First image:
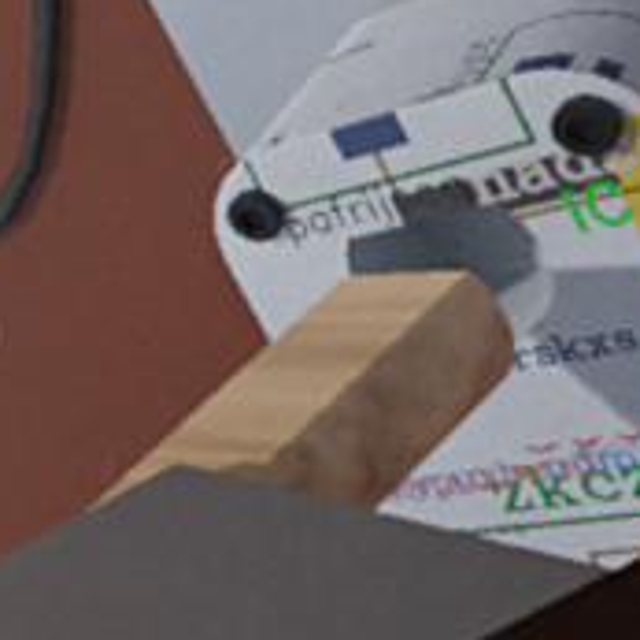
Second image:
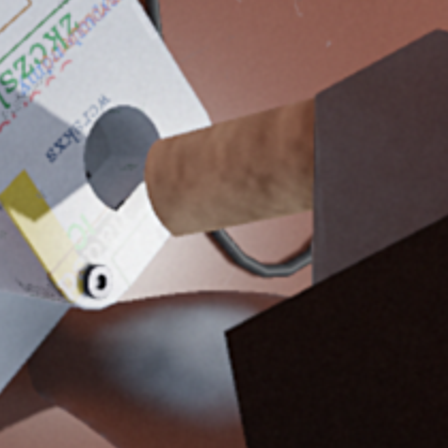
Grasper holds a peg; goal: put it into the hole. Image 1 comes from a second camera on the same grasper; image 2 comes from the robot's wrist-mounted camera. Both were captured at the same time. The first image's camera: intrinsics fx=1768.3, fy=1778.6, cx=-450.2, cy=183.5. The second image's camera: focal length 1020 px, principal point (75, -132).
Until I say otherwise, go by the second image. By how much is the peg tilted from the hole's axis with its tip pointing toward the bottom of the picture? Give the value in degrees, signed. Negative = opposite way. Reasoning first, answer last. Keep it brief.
Tip at (172, 188)
20 mm back along its center line: (289, 161)
If it were straight, that would be at (273, 192)
The difference has a component of 32.1 px toward the top of the picture
At about 7.79 px/mm, that's 32.1 / 7.79 = 4.1 mm
Its rear end leans asin(4.1 / 20) = 12° that way, so its tip points toward the bottom of the picture
Final answer: 12
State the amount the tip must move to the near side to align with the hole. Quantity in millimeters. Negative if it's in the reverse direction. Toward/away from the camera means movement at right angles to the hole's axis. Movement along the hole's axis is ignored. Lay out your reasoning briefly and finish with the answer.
The second image: tip at (172, 188), hole at (125, 158)
The first image: tip at (431, 313), hole at (446, 271)
Let g be the gap along the axis, d the offset away from the second image's camera, and s the offset downward in the second image
s ≈ 4.2 mm
In the second image it looks 6.9 mm out along the axis: 0.63 g + 0.78 d - 0.02 s = 6.9
In the first image it looks 0.6 mm across the axis (right is positive): -0.99 d - 0.13 s = 0.6
Solving: g = 12.5 mm, d = -1.2 mm
Final answer: -1.2
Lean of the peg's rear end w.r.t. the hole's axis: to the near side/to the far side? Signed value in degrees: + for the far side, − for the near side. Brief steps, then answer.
If it were straight, the peg would be seen about 42° from end-on
It's seen about 55° from end-on
Its rear end leans 55 - 42 = 13° to the far side, so its tip points to the near side
Final answer: 13
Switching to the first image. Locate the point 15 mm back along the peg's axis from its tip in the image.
(318, 420)
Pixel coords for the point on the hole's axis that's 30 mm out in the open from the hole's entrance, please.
(326, 465)
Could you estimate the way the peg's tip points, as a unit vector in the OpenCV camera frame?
[0.77, -0.52, 0.38]
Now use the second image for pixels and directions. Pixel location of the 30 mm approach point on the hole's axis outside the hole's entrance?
(264, 159)
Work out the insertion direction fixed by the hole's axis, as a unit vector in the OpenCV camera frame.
[-0.59, 0.21, 0.78]
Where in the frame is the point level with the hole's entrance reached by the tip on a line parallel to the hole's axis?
(118, 185)
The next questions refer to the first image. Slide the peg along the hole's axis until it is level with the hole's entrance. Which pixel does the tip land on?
(476, 238)
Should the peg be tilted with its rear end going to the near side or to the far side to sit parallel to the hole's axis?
near side
